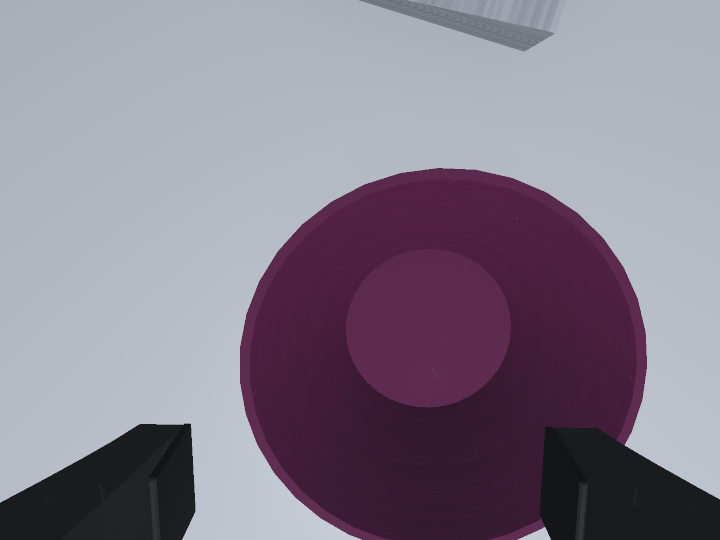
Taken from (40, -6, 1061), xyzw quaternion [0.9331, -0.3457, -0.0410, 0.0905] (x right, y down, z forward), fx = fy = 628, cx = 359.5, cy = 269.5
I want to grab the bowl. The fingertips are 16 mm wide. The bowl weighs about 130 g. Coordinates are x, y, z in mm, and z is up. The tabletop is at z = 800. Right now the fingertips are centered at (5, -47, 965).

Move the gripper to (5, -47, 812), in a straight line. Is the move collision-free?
No.
